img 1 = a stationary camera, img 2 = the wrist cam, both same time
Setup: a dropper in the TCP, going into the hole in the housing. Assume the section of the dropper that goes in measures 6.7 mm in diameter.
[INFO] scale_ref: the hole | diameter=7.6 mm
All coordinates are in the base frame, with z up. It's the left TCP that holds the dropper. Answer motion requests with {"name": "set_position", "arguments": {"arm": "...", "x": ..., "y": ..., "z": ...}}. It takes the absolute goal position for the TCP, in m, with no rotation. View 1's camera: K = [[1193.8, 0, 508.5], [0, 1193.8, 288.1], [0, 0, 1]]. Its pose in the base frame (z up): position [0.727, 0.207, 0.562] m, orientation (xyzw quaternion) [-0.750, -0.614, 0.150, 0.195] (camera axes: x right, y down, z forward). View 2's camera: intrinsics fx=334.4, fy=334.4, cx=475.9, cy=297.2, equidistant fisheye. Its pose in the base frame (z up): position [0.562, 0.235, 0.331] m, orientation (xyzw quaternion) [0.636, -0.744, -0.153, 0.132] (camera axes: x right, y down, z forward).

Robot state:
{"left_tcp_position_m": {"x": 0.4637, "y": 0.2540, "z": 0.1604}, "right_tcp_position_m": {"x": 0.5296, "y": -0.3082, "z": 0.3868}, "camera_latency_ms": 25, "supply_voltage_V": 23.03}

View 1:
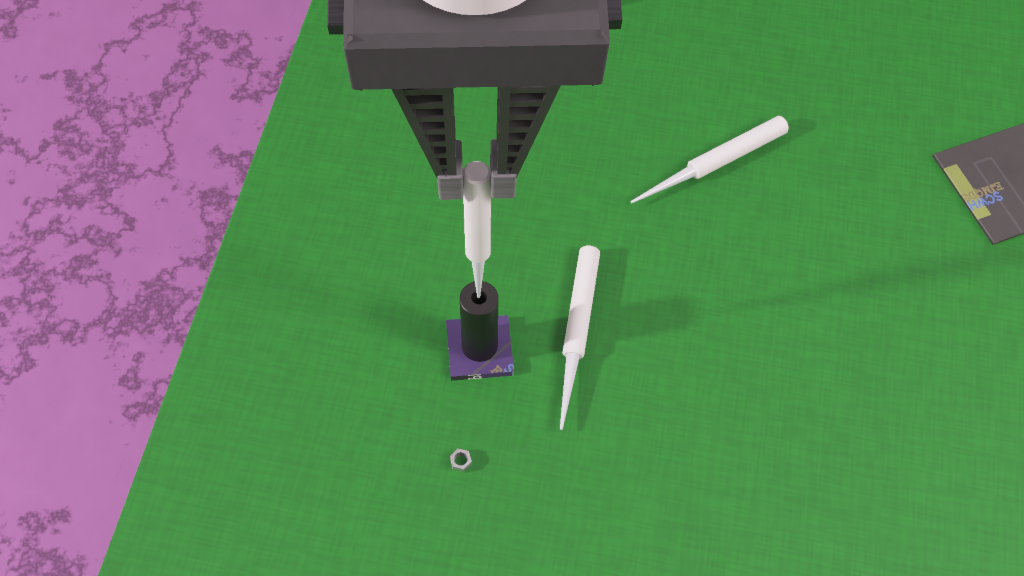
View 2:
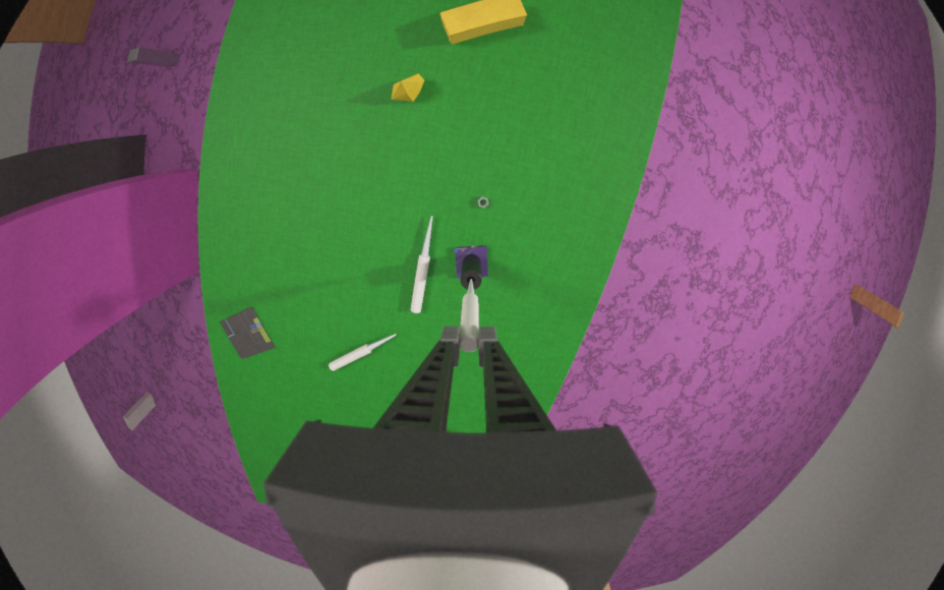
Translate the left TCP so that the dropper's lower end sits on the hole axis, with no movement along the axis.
{"name": "set_position", "arguments": {"arm": "left", "x": 0.4606, "y": 0.2547, "z": 0.1604}}
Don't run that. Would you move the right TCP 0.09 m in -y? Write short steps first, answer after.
Now at {"x": 0.5296, "y": -0.3082, "z": 0.3868}
Move by {"x": 0.0000, "y": -0.0900, "z": 0.0000}
x: 0.5296 + 0.0000 = 0.5296
y: -0.3082 - 0.0900 = -0.3982
z: 0.3868 + 0.0000 = 0.3868
Answer: {"name": "set_position", "arguments": {"arm": "right", "x": 0.5296, "y": -0.3982, "z": 0.3868}}
